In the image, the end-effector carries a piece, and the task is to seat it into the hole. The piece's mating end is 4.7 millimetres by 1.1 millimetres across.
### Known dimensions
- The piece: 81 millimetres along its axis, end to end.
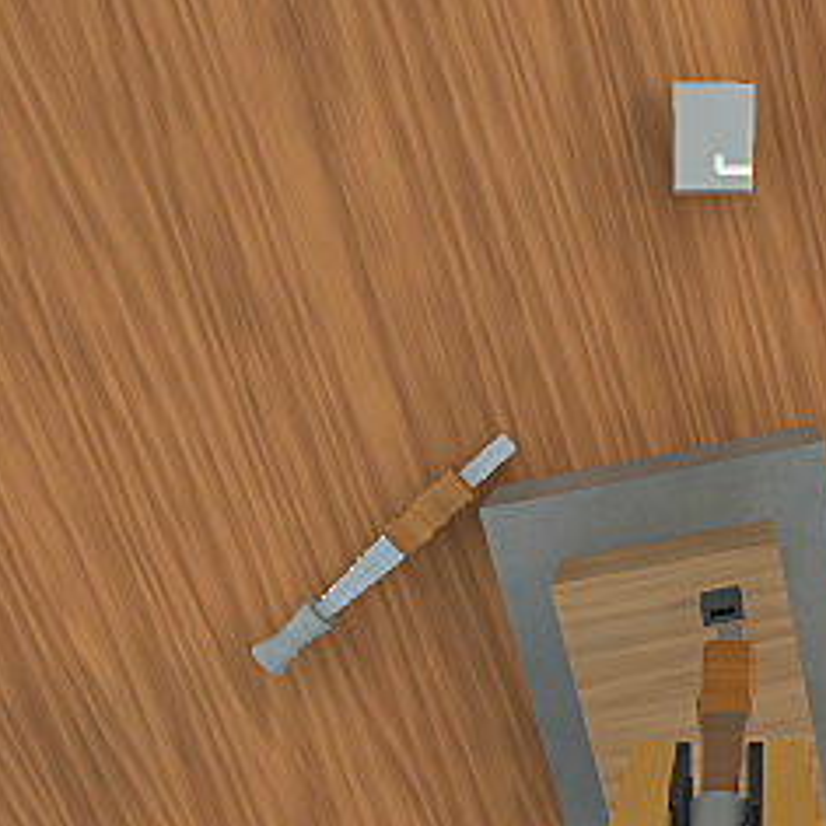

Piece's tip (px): [730, 627]
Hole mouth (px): [722, 612]
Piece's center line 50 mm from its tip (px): [721, 766]
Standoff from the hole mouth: 5.5 mm
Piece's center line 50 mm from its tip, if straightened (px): [738, 735]
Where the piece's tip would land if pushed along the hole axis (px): [730, 618]

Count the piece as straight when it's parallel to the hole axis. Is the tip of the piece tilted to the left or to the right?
The tip is tilted to the right.

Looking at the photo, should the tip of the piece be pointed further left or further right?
It should be pointed further left.

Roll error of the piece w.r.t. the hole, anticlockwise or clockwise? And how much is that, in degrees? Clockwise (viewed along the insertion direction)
Can't tell exactly from this view: probably between 30 deg clockwise and 7 deg anticlockwise. A closer look or another angle would help.

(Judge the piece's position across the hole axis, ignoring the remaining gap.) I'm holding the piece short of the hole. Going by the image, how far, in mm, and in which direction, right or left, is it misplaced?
1.4 mm, right

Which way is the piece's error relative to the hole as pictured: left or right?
Right

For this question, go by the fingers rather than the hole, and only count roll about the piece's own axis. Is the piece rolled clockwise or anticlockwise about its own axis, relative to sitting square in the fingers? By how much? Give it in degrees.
Hard to tell from this view: somewhere between 21 deg clockwise and 15 deg anticlockwise. A closer look or another angle would help.

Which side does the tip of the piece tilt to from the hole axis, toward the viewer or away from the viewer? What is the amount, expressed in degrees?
Toward, 6 deg
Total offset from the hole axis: 2.0 mm
